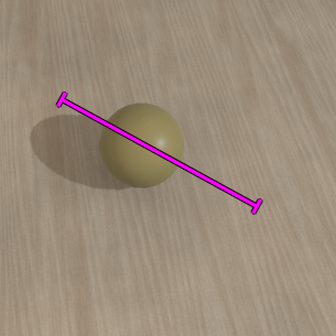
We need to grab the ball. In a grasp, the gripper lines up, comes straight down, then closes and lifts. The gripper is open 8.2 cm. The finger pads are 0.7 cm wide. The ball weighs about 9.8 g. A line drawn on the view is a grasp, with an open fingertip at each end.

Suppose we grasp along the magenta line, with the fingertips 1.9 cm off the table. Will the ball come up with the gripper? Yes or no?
Yes
